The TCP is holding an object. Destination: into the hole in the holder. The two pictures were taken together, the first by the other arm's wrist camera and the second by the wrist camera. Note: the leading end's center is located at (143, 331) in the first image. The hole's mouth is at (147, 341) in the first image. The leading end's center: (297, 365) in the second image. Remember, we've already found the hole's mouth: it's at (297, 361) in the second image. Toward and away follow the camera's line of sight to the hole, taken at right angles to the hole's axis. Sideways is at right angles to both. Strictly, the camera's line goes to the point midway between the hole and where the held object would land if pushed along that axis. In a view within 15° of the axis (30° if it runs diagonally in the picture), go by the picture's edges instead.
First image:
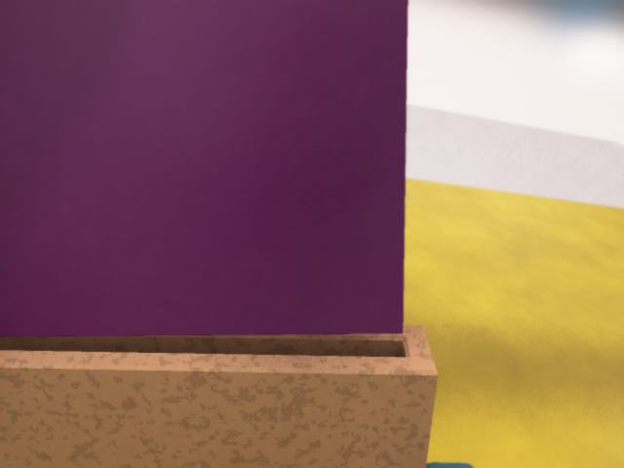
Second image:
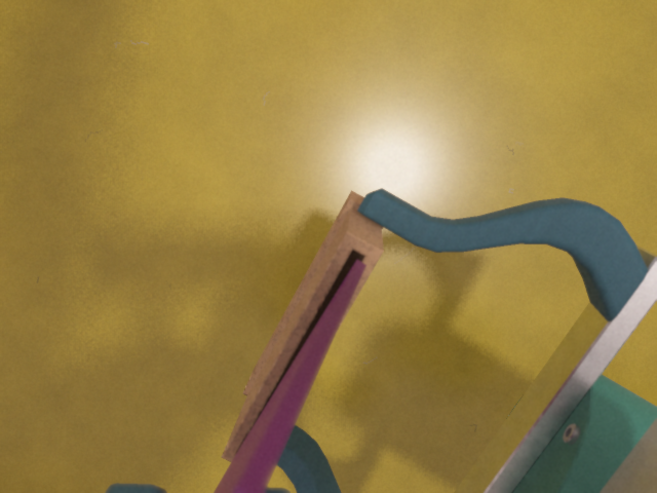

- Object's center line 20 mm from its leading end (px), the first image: (117, 166)
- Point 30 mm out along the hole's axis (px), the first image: (108, 88)
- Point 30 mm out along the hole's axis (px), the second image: (277, 431)
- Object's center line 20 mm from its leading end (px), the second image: (273, 408)
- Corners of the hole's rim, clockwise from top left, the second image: (352, 249), (365, 256), (248, 460), (236, 454)
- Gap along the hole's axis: 2 mm
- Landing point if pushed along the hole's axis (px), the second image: (298, 362)
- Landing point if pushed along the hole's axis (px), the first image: (145, 343)
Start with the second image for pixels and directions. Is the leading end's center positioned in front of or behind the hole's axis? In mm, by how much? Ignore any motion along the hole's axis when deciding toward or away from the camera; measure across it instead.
0 mm
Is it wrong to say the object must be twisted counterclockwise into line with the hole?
No
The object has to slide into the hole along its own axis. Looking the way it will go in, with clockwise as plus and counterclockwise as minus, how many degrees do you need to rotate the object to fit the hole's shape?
-2°
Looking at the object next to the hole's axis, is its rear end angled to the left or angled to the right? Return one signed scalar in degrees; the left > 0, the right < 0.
6
